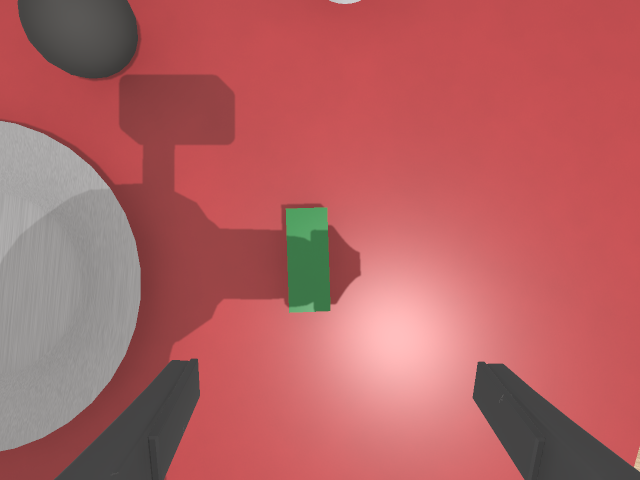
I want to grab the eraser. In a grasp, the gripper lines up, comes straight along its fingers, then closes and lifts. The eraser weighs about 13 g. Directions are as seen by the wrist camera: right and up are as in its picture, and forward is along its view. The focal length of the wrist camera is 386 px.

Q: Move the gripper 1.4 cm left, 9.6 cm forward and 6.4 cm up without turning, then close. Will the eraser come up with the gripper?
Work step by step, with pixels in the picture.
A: Open fingertips: (229, 196) and (379, 200)
Their height above the table: 1.5 cm
Way in: clear.
Between the pads: nothing. They close 0.1 cm short of it.
Answer: No

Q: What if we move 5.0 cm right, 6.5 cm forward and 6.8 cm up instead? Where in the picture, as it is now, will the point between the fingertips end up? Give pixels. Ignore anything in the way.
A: (439, 181)

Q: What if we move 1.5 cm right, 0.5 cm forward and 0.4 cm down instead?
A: (386, 384)

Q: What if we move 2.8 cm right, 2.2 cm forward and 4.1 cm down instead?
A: (413, 472)
